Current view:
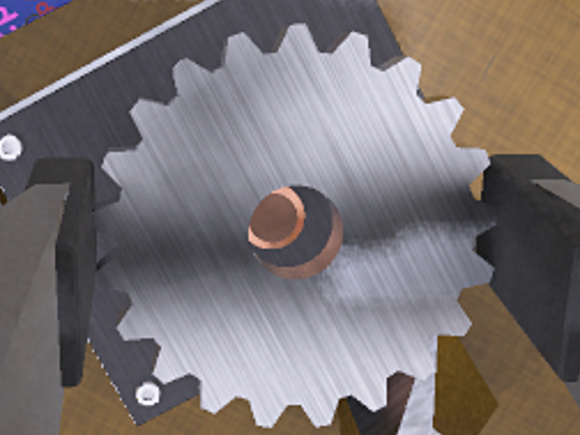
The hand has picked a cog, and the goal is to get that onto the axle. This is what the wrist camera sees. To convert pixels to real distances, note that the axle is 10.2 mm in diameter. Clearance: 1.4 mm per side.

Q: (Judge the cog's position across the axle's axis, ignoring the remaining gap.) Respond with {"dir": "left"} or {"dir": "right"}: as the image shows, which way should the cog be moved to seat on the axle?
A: {"dir": "left"}
